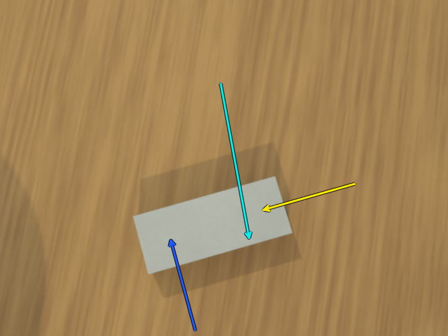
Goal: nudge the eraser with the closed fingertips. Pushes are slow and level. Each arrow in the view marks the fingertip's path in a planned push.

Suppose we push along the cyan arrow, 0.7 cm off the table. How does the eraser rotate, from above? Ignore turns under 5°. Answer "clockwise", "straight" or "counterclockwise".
clockwise

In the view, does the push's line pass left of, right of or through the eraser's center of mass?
Right of it

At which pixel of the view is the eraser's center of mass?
[212, 225]

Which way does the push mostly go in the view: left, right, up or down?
down

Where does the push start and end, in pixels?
From [220, 83] to [249, 237]
